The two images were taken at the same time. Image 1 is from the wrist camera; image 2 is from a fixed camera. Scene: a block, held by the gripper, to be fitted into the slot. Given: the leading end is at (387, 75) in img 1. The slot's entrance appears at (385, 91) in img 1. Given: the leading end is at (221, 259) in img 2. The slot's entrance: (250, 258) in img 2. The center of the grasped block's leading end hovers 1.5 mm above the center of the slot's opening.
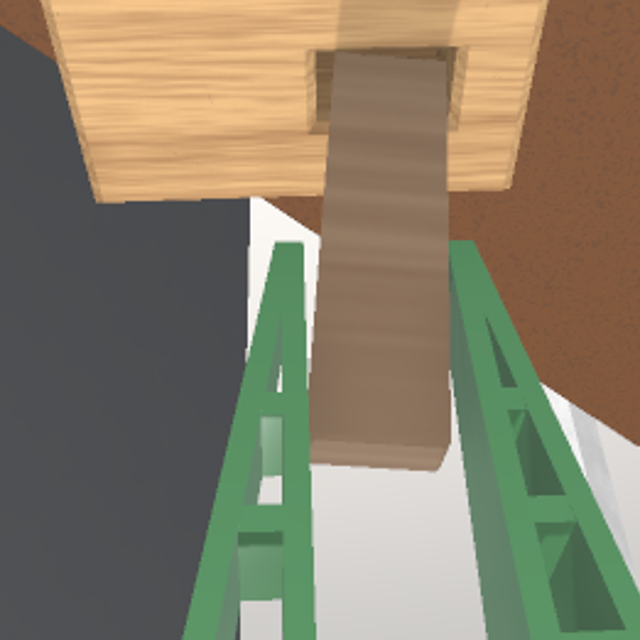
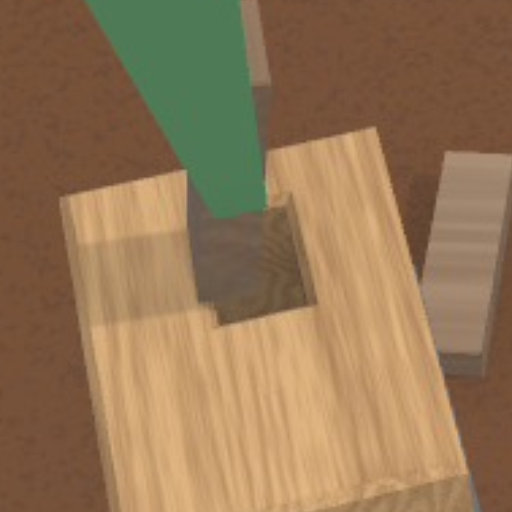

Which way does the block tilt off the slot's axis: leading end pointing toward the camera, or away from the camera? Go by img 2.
Away
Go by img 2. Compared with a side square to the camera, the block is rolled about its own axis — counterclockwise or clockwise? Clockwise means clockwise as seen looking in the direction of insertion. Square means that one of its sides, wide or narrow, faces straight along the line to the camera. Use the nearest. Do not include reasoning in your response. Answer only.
Counterclockwise
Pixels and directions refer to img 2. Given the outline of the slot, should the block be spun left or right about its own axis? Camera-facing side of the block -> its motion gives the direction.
Right
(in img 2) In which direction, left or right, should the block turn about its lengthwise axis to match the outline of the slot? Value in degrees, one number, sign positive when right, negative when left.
3
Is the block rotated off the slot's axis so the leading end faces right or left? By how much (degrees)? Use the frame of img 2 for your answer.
Left, 9°
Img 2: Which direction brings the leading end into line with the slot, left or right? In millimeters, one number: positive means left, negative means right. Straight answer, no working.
-4.4
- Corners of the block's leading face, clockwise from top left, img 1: (338, 52), (442, 60), (434, 97), (335, 89)
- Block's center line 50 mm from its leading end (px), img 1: (376, 410)
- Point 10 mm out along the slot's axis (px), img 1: (391, 138)
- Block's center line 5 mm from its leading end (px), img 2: (222, 241)
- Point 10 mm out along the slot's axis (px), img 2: (241, 219)
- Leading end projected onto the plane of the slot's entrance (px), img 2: (222, 265)
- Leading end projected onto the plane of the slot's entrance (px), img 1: (387, 69)
